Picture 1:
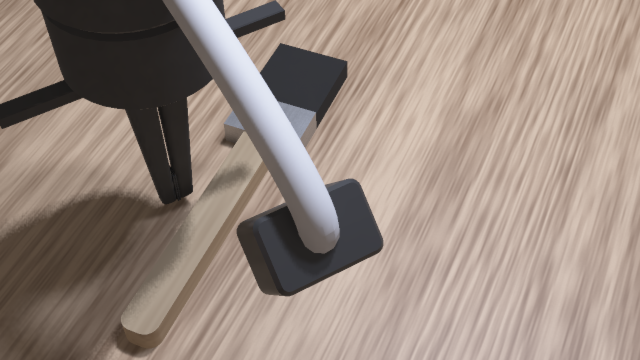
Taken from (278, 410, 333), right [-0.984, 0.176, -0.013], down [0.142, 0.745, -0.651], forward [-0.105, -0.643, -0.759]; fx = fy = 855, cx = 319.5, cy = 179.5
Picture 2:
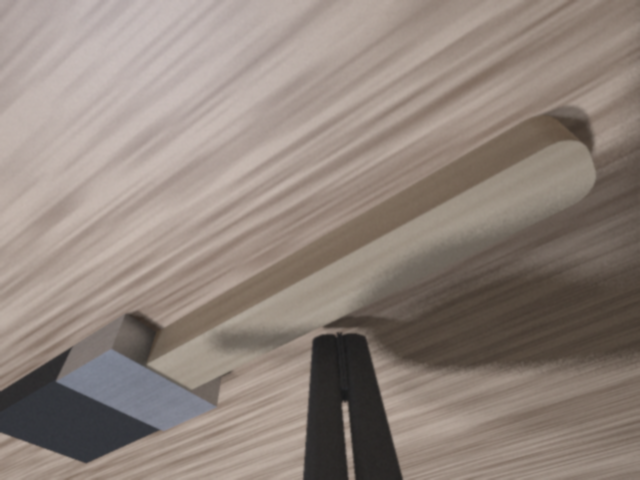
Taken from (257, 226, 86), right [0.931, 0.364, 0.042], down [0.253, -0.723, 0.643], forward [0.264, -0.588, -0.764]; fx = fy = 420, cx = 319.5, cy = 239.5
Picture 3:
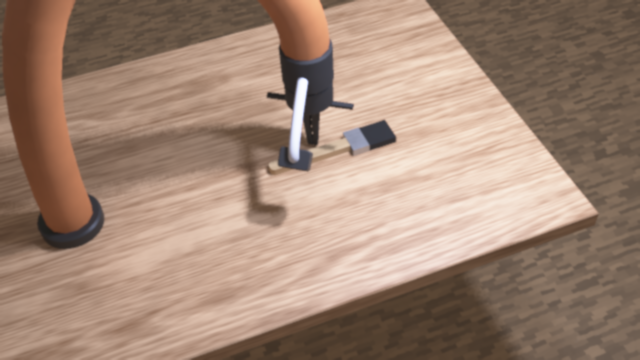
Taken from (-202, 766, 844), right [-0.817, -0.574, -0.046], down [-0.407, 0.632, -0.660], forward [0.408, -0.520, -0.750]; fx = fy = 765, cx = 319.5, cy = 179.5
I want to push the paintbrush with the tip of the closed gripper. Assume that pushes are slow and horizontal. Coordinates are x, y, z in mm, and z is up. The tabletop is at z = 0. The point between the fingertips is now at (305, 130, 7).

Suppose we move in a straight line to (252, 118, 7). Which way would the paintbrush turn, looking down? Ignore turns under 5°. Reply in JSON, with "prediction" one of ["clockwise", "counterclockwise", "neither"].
{"prediction": "counterclockwise"}

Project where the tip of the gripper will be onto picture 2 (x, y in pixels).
(157, 330)

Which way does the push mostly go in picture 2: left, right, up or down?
left

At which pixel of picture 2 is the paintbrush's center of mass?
(191, 351)

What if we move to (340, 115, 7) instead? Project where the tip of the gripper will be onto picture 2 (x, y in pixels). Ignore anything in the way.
(414, 384)

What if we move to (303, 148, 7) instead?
(357, 302)

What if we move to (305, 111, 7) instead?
(317, 372)

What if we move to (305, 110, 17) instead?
(316, 401)

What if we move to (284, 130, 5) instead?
(275, 322)

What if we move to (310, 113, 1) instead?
(333, 359)
